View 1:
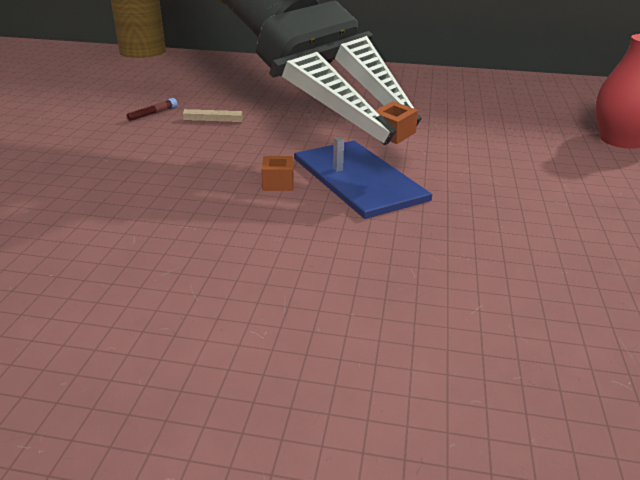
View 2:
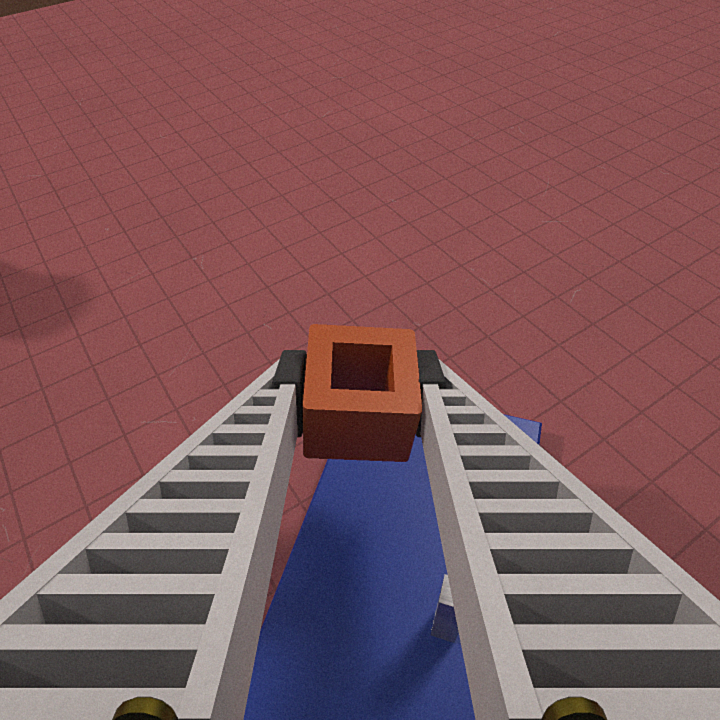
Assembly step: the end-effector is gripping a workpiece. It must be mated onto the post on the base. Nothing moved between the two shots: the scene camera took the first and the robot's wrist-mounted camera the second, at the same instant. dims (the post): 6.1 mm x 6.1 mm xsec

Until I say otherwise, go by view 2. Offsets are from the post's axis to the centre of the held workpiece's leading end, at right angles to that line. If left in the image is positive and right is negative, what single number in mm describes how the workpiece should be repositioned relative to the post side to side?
-25 mm

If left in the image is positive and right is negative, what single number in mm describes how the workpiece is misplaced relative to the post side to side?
+25 mm

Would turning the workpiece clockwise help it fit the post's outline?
Yes.

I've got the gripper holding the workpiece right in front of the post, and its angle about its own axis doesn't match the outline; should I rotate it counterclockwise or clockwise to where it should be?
Rotate it 17° clockwise.

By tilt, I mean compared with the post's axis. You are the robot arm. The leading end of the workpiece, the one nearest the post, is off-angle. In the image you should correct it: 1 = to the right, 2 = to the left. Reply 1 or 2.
1

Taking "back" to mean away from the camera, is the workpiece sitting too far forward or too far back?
too far back

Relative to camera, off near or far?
Far

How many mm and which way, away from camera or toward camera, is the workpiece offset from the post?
36 mm away from the camera.

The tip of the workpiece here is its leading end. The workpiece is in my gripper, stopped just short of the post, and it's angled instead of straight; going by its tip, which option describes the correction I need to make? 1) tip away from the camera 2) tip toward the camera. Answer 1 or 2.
1

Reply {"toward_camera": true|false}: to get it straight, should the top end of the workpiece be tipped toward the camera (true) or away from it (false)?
{"toward_camera": true}
